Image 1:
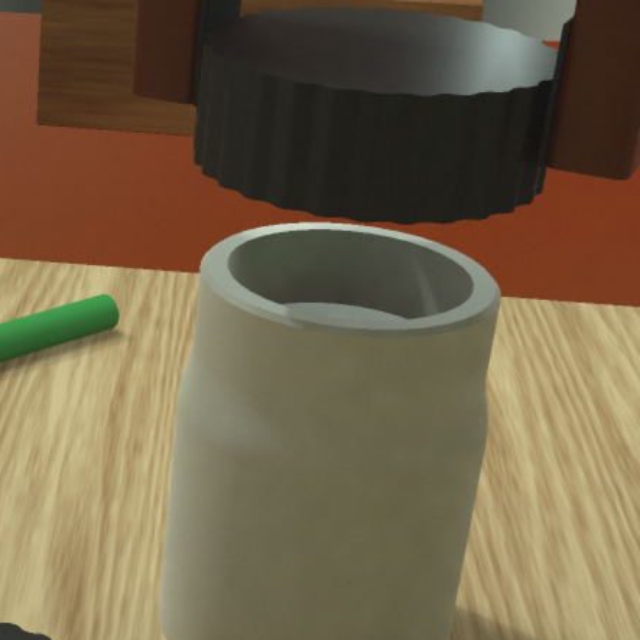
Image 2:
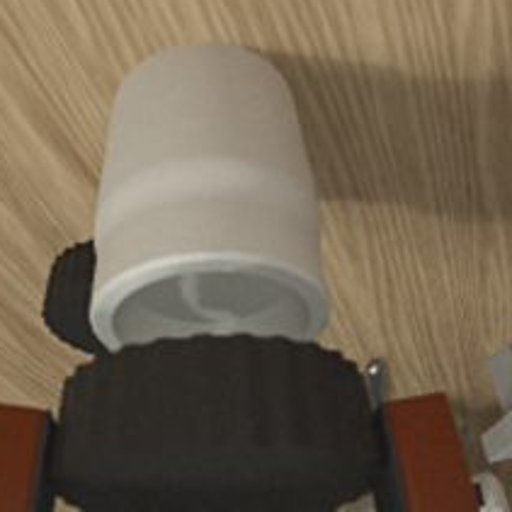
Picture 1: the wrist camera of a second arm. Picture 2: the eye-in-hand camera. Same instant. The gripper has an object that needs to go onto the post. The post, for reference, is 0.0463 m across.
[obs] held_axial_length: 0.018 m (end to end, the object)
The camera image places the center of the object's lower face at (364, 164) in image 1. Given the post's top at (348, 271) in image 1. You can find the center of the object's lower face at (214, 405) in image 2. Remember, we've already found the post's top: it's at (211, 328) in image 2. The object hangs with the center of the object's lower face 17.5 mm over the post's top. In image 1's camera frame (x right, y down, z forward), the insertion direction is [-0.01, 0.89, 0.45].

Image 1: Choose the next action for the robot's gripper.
It's lined up and straight, so push it straight on.
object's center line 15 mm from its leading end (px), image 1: (377, 68)
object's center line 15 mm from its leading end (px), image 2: (216, 481)
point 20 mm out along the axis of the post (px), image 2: (214, 418)
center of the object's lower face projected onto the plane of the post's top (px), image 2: (211, 326)
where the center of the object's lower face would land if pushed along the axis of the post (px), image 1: (349, 270)
